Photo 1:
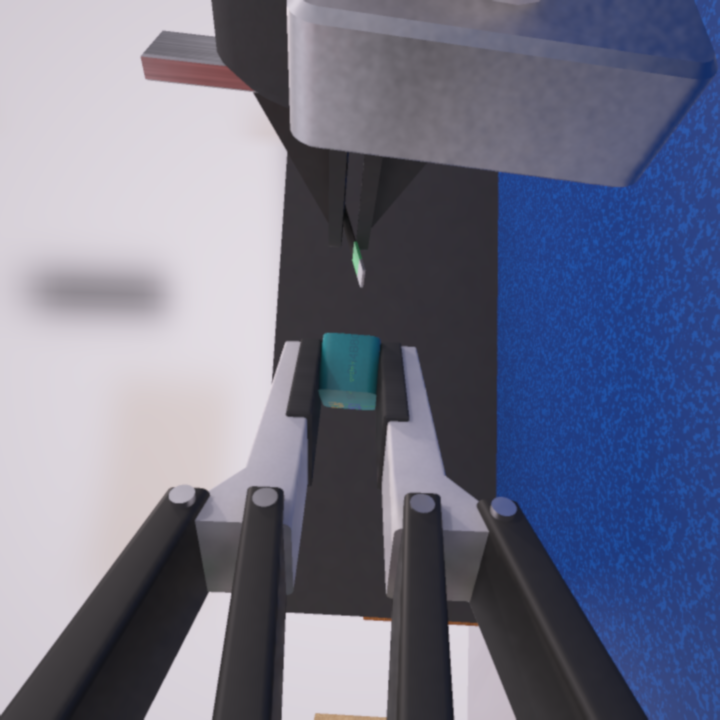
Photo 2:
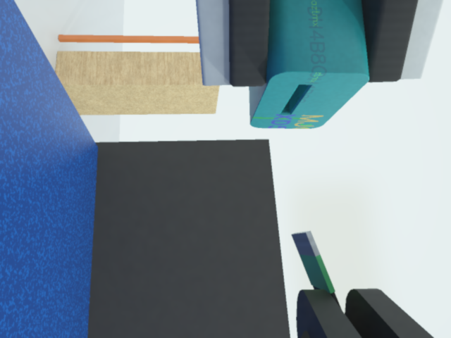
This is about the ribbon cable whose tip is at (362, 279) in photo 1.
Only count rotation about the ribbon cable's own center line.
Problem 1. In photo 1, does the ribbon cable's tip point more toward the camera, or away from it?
Toward
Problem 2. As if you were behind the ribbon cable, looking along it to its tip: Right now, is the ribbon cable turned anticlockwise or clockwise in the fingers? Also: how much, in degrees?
0°
